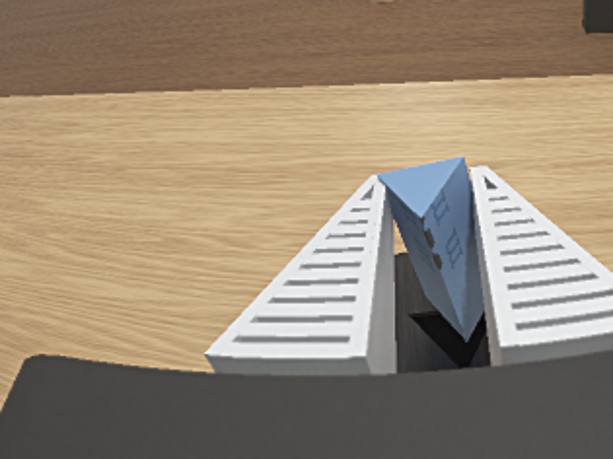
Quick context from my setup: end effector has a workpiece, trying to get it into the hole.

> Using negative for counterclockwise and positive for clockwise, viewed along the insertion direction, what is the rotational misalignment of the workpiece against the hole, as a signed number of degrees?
+4.1°
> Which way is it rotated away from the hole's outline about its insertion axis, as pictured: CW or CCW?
CW
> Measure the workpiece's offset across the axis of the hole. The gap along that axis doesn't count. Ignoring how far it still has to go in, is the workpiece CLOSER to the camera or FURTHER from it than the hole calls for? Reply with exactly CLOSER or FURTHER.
FURTHER
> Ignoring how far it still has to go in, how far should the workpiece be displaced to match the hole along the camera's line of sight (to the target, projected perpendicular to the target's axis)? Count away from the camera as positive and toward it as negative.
-4.5 mm
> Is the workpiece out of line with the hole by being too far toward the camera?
No
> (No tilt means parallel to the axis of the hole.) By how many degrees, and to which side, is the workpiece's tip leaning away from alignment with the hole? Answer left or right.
9.1 degrees, right
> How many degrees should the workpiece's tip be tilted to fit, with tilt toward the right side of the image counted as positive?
-9.1°
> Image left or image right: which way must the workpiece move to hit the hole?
Image left
